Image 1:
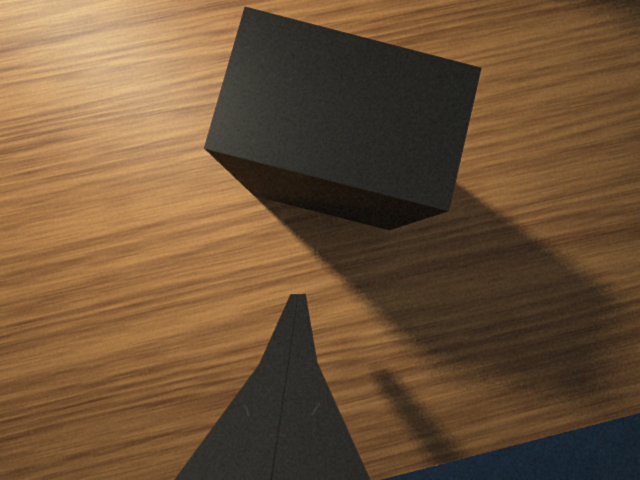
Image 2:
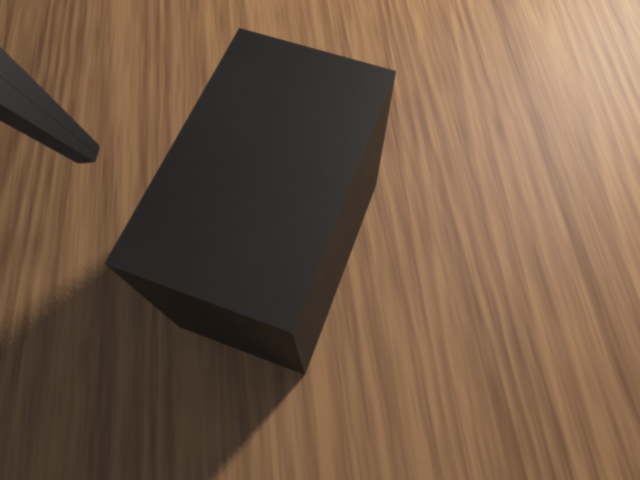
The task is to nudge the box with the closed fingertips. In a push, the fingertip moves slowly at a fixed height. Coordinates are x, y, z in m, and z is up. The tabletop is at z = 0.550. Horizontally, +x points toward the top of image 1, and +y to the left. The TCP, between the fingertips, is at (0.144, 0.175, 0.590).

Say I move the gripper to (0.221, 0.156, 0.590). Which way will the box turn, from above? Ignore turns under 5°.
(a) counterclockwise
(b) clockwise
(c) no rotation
c
